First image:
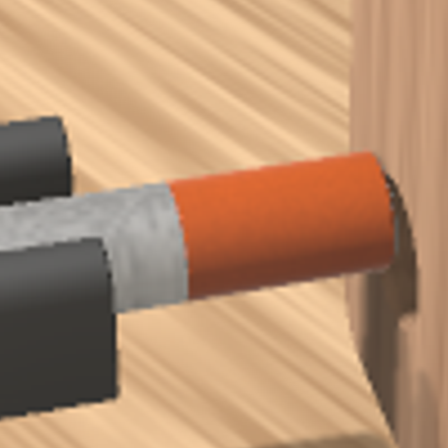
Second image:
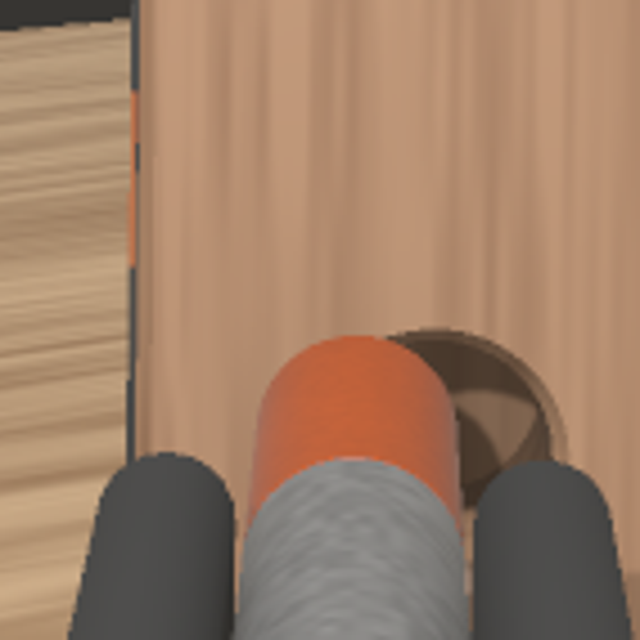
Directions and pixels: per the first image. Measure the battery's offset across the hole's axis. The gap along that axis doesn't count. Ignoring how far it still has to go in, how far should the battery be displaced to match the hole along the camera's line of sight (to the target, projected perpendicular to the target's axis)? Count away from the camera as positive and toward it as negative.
-2.1 mm

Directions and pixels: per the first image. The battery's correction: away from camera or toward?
Toward the camera.

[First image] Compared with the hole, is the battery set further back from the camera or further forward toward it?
Further back

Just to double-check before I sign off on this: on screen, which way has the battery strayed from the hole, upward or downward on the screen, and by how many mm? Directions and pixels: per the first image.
Upward, 3.9 mm

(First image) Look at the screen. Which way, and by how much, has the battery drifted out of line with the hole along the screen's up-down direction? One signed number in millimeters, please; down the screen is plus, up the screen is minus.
-3.9 mm
